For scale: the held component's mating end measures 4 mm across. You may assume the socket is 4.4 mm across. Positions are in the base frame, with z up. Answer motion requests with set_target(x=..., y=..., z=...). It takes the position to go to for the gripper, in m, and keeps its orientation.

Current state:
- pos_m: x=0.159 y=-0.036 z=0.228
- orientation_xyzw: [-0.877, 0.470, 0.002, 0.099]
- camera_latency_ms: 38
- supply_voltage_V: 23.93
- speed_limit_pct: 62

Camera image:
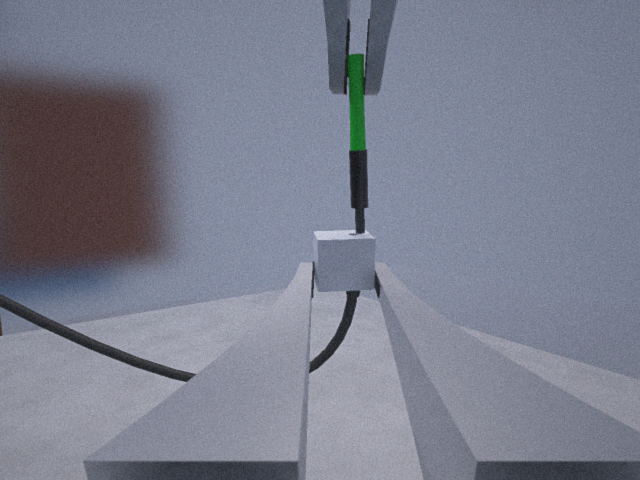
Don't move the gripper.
set_target(x=0.159, y=-0.036, z=0.228)
